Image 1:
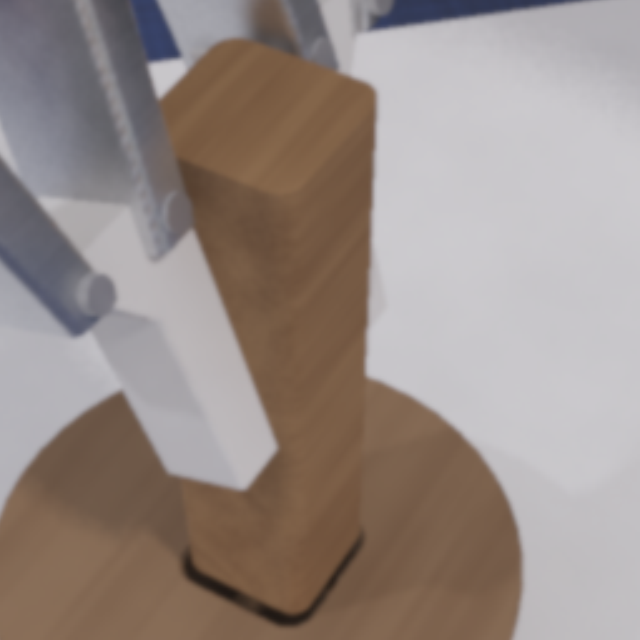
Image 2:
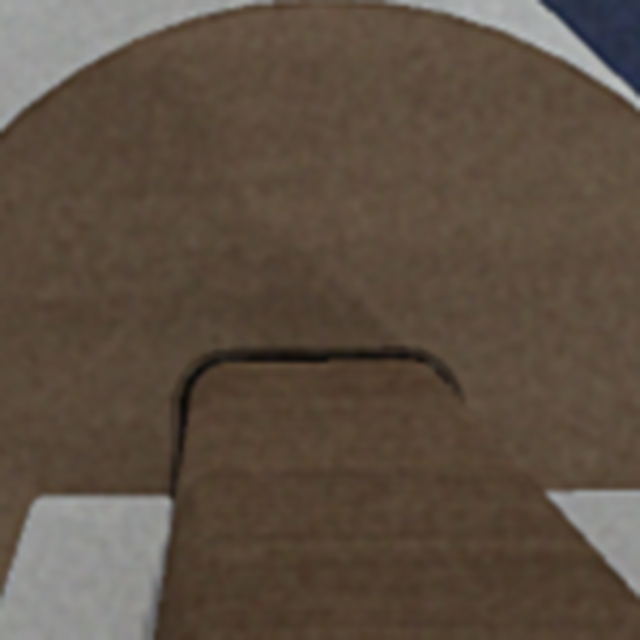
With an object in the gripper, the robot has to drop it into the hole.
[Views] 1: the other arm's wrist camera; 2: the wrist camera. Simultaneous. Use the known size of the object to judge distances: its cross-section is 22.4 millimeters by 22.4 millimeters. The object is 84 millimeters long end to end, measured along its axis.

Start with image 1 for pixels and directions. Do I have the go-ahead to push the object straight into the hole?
Yes. It's lined up and straight, so slide it straight in.
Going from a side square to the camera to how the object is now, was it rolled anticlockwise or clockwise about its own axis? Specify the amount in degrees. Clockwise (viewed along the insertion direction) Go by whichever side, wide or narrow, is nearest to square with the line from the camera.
33° clockwise
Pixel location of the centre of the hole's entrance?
x=272, y=549
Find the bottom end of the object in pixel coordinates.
x=276, y=543
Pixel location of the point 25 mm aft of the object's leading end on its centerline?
x=272, y=446
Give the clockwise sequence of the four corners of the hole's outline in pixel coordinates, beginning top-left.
x=249, y=473, x=370, y=529, x=297, y=632, x=173, y=570
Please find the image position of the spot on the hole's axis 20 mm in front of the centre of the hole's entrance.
x=269, y=474
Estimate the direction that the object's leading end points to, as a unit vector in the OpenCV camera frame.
[0.01, 0.52, 0.85]
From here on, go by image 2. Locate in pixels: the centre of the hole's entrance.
x=321, y=512
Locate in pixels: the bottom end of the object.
x=324, y=506
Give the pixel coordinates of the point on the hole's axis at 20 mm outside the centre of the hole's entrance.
x=335, y=569
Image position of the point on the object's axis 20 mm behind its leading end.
x=339, y=565
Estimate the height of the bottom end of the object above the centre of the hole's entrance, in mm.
2.5
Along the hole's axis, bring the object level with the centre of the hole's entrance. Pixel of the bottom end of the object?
x=322, y=500
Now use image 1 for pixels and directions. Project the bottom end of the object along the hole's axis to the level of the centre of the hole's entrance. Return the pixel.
x=276, y=552
